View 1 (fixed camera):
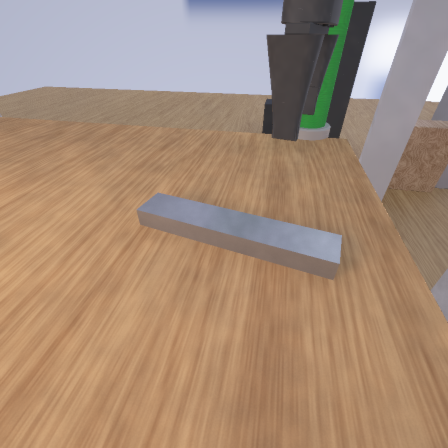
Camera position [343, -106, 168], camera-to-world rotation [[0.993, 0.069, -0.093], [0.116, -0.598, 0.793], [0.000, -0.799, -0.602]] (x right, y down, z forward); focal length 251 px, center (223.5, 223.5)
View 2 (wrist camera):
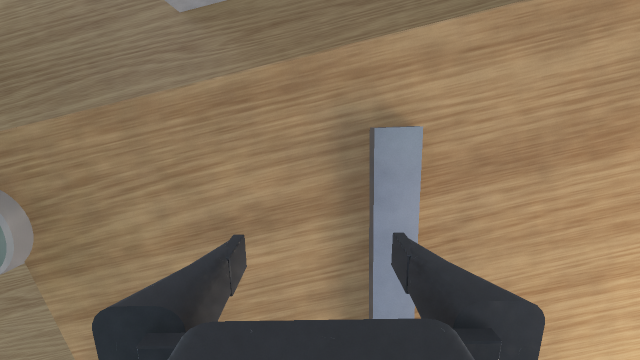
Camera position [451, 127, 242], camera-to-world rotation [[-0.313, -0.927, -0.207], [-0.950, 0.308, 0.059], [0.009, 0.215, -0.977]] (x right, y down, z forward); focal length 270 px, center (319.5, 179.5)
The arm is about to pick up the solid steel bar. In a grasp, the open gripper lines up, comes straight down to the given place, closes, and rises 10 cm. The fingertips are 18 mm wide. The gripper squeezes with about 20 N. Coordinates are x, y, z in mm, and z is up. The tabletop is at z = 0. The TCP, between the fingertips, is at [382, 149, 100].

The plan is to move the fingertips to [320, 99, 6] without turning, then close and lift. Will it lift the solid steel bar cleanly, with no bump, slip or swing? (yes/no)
yes

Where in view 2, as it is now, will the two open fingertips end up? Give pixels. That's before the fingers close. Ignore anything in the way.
[345, 246] and [433, 245]

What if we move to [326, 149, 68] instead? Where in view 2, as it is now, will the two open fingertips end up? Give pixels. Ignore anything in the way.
[285, 297] and [399, 296]

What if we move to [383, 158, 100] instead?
[230, 254] and [375, 252]

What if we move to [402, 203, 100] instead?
[143, 247] and [290, 245]

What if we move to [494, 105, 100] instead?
[245, 17] and [420, 16]
